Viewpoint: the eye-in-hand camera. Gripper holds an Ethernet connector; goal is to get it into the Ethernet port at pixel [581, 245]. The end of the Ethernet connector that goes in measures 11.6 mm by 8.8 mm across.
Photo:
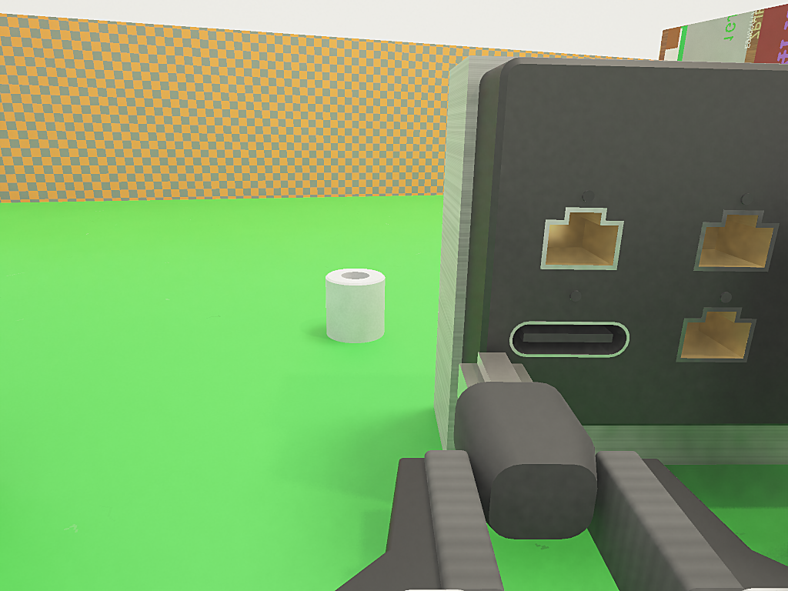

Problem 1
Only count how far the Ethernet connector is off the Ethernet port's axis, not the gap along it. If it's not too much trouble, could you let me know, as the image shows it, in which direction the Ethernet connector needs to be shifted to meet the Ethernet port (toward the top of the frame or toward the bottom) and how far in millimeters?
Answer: Toward the top of the frame, 24.7 mm

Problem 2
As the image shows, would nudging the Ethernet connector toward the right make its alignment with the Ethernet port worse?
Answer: No
